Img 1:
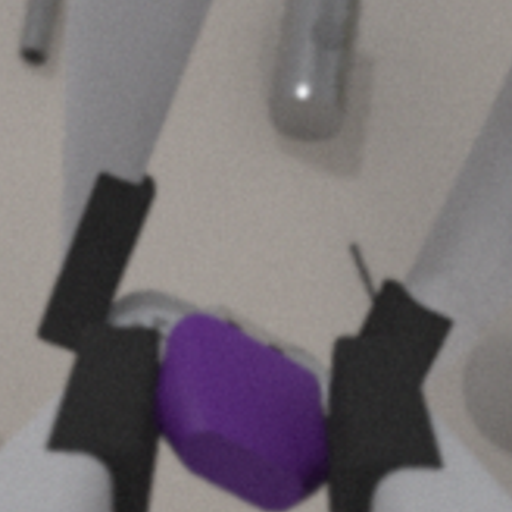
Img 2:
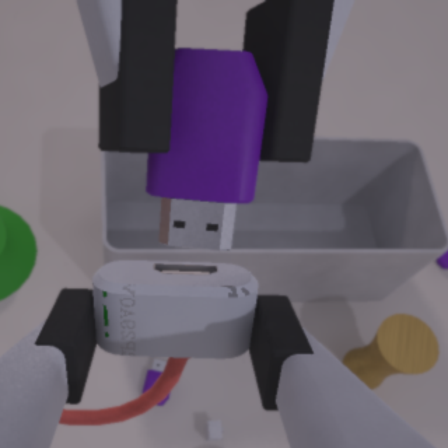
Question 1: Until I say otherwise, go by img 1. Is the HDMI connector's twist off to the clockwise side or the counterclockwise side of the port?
clockwise
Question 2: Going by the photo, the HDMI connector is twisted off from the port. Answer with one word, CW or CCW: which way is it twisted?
CW
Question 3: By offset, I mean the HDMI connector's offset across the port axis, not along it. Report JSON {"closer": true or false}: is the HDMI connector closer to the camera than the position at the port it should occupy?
{"closer": true}
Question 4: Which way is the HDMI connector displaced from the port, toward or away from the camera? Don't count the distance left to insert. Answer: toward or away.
toward
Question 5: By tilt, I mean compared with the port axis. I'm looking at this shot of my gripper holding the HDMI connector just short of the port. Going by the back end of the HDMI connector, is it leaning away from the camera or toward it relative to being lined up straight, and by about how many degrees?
Away from the camera, 7°
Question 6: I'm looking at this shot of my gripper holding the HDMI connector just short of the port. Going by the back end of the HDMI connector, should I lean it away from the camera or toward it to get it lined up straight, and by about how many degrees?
Toward the camera, 7°
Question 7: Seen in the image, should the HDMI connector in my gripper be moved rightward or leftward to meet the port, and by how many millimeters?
Leftward, 8.2 mm
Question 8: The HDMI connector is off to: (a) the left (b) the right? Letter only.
b
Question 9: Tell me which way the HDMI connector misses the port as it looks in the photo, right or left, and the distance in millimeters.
Right, 8.2 millimeters
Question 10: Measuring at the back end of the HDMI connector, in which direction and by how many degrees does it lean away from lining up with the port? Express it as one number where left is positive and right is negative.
+8°
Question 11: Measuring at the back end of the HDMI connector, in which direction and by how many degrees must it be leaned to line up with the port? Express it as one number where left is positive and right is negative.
-8°
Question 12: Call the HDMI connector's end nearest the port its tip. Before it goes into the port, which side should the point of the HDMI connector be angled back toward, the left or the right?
It should be angled back toward the left.
